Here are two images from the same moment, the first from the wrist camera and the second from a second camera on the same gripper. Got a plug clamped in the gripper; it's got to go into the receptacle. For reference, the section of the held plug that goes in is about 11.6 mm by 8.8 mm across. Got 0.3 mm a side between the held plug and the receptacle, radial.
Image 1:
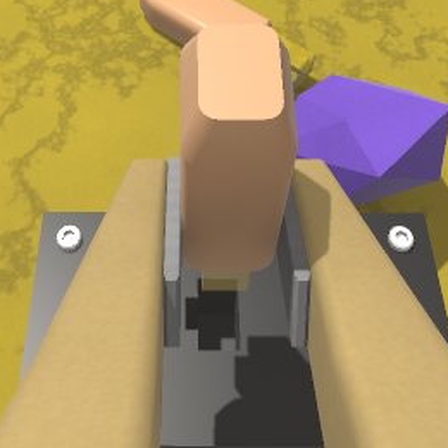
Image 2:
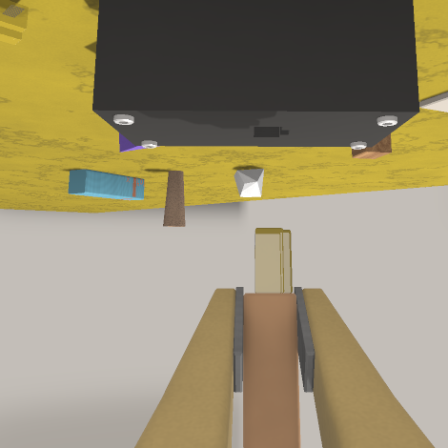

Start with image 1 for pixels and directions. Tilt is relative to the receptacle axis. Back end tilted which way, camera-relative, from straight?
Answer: Toward the camera.

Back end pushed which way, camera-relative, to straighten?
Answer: Away from the camera.

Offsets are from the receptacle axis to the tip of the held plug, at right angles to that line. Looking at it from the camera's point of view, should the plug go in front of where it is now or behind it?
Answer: behind

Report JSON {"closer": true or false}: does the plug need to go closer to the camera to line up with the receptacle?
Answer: {"closer": false}
